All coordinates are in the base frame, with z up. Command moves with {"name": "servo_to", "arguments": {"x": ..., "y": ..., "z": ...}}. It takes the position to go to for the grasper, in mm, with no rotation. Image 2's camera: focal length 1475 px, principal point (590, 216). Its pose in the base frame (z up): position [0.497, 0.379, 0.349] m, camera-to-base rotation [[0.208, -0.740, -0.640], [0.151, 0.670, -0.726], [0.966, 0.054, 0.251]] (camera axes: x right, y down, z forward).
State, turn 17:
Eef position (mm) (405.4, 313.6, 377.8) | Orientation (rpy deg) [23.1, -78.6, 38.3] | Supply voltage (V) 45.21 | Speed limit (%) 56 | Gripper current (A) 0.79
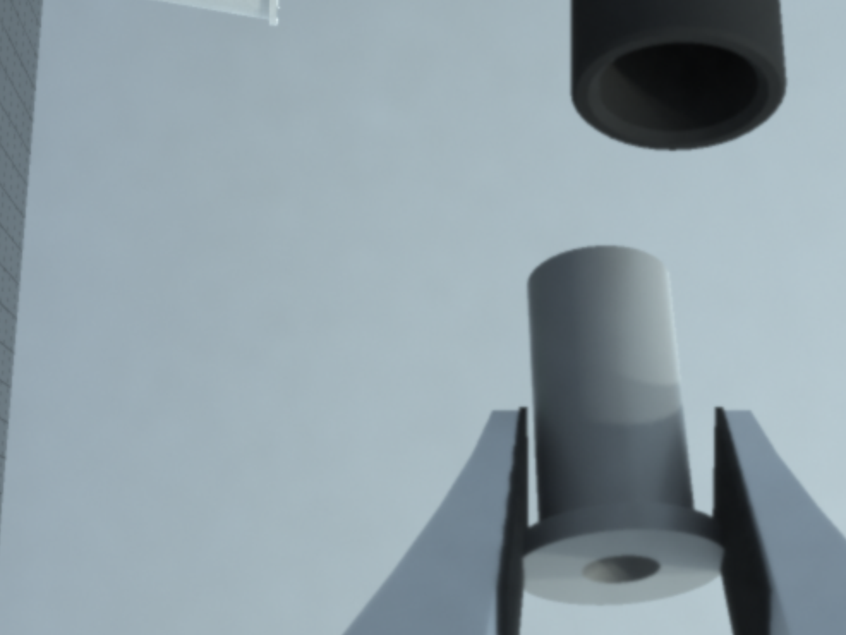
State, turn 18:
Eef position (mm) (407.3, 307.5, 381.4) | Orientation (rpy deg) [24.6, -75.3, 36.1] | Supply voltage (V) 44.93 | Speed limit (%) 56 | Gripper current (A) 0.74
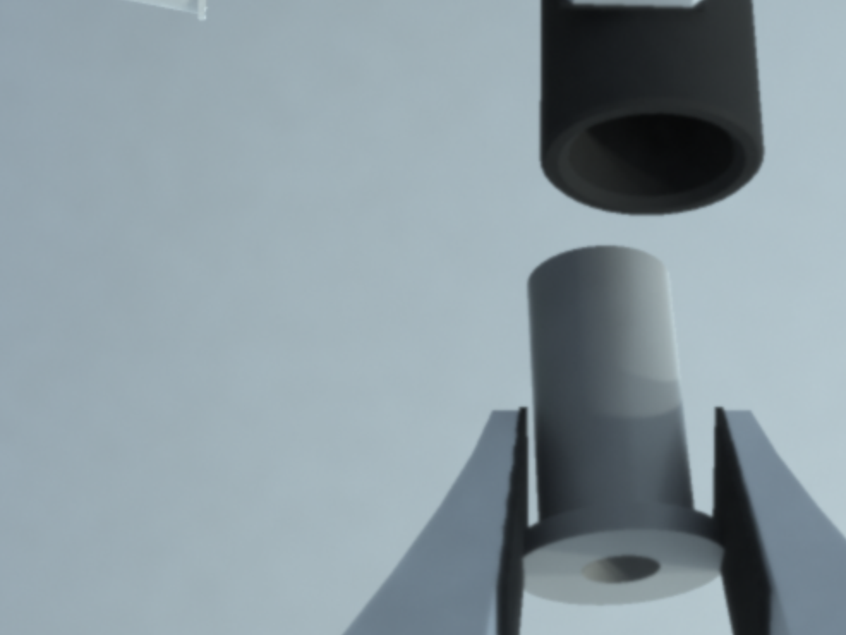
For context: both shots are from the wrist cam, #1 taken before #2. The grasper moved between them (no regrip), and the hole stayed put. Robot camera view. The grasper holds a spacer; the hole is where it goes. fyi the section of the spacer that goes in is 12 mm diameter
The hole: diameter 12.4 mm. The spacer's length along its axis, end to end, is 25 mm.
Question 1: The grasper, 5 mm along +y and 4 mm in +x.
{"name": "servo_to", "arguments": {"x": 411.3, "y": 312.5, "z": 381.4}}

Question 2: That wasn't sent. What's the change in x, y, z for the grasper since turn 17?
(1.9, -6.1, 3.6)
